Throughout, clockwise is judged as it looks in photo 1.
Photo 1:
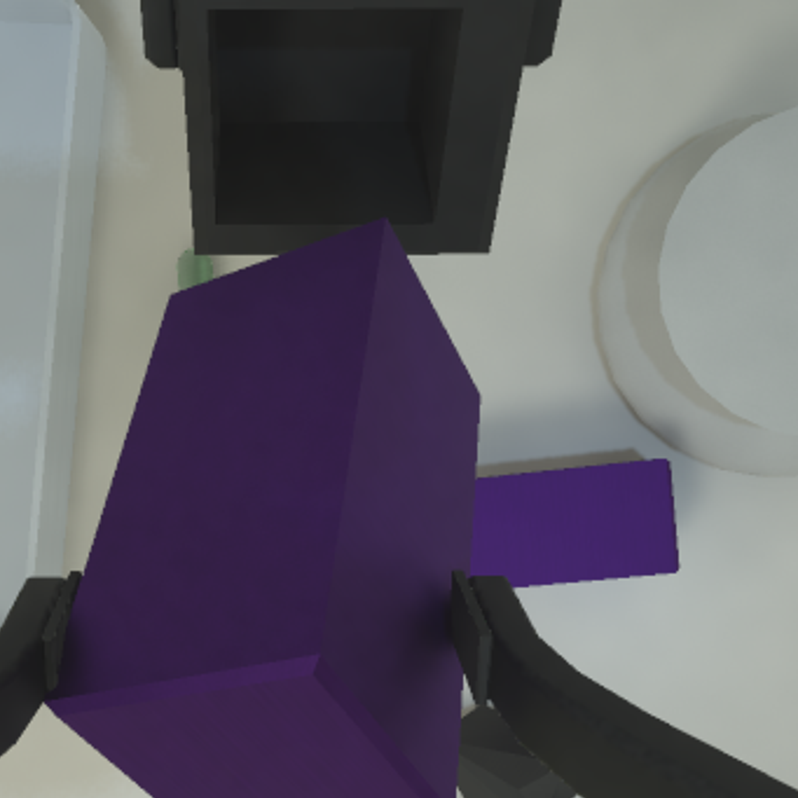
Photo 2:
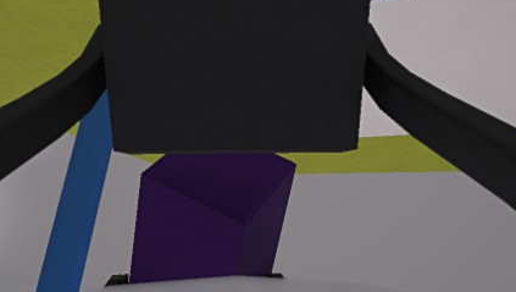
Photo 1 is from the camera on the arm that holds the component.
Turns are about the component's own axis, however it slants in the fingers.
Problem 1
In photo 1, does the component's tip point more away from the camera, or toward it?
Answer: away
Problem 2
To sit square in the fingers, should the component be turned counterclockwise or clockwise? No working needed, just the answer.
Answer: clockwise
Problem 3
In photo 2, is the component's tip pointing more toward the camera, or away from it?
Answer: toward
